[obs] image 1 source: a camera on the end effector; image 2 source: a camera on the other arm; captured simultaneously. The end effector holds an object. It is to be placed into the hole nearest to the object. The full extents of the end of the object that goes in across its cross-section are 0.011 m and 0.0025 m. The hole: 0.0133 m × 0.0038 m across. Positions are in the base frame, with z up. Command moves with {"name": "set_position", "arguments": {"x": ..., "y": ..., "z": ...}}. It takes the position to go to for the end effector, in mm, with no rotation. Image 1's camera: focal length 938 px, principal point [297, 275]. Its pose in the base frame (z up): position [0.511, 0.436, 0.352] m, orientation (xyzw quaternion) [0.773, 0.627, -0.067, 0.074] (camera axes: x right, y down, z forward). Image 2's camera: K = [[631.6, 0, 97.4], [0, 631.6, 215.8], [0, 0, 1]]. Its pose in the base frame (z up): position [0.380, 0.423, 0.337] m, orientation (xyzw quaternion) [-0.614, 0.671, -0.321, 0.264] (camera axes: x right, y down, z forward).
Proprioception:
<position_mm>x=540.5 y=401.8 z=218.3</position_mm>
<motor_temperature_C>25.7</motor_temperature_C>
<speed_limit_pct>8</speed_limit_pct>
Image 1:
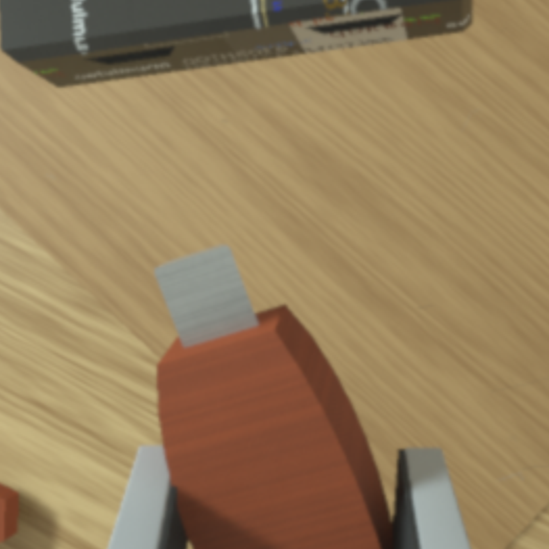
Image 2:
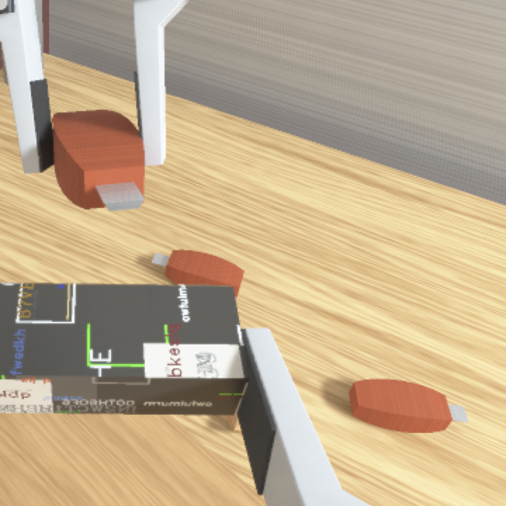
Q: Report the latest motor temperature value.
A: 25.7 C
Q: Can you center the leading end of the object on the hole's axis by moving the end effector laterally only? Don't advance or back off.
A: {"name": "set_position", "arguments": {"x": 539.8, "y": 395.4, "z": 218.0}}
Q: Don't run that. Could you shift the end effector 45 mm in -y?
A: {"name": "set_position", "arguments": {"x": 540.5, "y": 356.8, "z": 218.3}}
